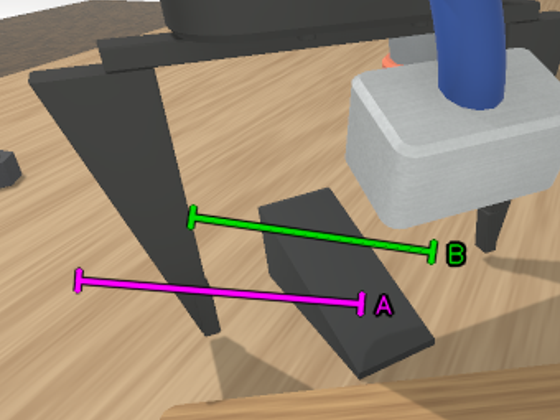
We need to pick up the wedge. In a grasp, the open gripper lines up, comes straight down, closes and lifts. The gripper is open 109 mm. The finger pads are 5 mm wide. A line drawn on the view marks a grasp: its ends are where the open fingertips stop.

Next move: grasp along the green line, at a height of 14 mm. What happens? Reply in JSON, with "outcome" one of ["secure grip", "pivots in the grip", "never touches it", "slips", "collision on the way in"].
{"outcome": "slips"}
